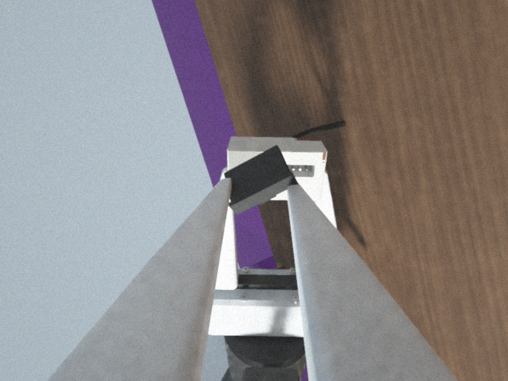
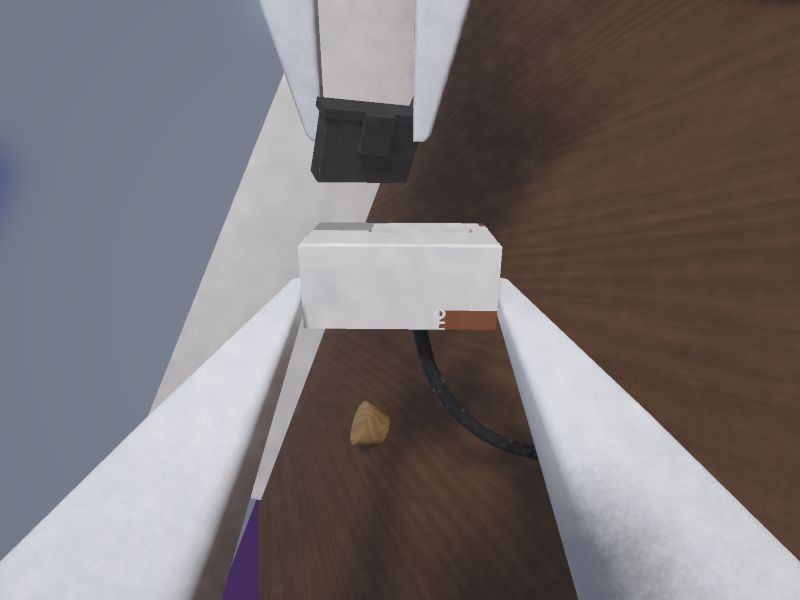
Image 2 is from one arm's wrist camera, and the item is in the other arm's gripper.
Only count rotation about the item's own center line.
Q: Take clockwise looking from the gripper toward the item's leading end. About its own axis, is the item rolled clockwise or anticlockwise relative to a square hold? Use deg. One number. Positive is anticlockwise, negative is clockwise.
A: 26
